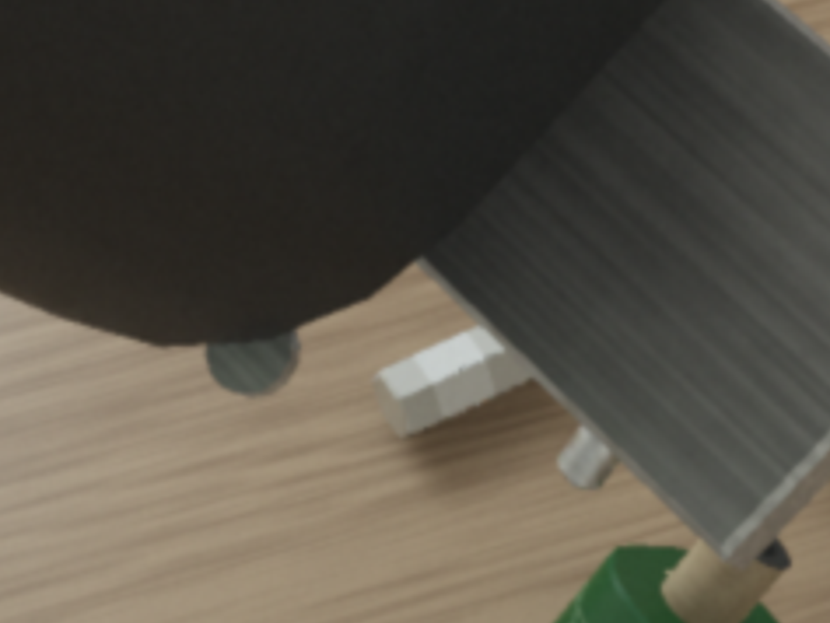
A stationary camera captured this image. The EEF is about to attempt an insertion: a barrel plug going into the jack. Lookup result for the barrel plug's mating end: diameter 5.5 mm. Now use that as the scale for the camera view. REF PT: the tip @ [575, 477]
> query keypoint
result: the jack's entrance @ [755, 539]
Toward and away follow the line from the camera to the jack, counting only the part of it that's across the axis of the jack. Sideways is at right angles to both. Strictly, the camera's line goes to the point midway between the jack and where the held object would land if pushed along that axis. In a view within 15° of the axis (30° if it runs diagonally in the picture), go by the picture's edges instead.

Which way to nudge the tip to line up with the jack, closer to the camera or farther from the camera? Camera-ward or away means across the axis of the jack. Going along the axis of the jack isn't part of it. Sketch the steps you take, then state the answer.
Tip at [575, 477], jack at [755, 539]
Gap along the axis ≈ 6.5 mm
Pushed straight in, it lands at [541, 521]
Its miss has a component of 121.2 px closer to the camera
Scale that way ≈ 3.39 px/mm
Offset = 121.2 / 3.39 = 35.8 mm
Final answer: farther

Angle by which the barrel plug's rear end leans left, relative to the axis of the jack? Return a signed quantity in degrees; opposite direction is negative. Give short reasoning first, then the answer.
Tip at [575, 477]
10 mm back along its center line: [626, 406]
If it were straight, that would be at [631, 406]
The difference has a component of 3.8 px left
At about 9.74 px/mm, that's 3.8 / 9.74 = 0.4 mm
Its rear end leans asin(0.4 / 10) = 2° that way, so its tip points right
Final answer: +2

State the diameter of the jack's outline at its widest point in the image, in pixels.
51

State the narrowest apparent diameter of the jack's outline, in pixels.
18

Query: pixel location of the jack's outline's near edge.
[750, 546]

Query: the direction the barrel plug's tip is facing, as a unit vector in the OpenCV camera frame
[-0.50, 0.72, 0.48]
